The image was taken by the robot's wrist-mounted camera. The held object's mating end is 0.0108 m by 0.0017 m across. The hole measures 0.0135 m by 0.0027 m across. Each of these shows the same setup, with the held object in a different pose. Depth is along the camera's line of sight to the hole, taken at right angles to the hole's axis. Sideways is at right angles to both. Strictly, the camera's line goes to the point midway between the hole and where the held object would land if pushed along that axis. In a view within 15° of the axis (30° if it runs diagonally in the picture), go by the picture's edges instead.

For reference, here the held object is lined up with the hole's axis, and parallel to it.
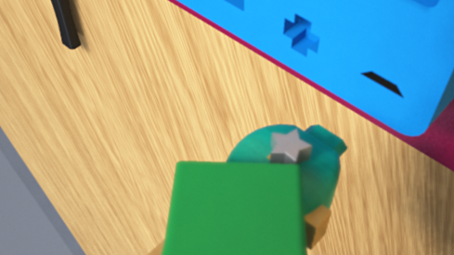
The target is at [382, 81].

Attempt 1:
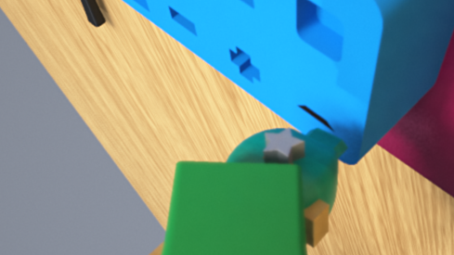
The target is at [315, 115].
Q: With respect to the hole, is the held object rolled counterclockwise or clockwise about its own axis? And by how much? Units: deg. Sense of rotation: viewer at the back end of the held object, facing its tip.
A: Counterclockwise, 9°

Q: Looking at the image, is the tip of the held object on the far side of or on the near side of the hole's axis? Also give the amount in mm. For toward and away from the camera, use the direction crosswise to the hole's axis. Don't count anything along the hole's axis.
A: Near side, 13.7 mm

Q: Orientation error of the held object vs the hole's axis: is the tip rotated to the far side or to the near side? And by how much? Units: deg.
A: Far side, 10°

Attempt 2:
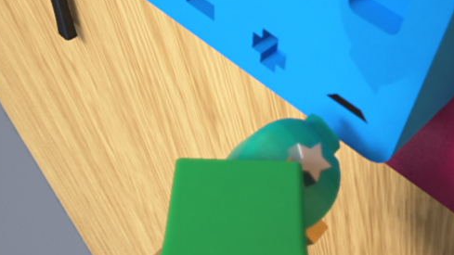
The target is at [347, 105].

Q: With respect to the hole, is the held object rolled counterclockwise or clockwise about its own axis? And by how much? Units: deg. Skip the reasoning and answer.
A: Clockwise, 30°

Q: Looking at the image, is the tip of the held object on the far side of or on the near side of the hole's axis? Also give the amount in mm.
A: Near side, 1.9 mm

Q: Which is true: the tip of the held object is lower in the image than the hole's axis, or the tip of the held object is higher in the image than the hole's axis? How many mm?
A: Lower, 1.3 mm

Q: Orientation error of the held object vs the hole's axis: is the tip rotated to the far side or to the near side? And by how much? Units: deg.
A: Far side, 2°

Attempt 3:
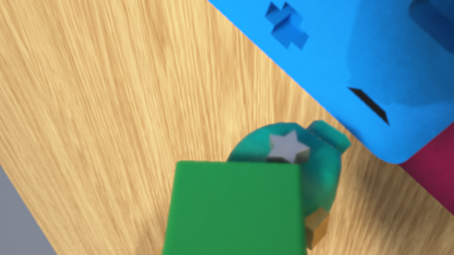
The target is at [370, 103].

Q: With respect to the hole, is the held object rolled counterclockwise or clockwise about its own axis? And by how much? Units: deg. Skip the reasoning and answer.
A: Counterclockwise, 18°

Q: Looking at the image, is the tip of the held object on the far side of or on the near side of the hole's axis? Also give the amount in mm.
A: Far side, 6.2 mm

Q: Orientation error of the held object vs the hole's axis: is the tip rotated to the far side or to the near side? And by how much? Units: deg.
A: Near side, 5°
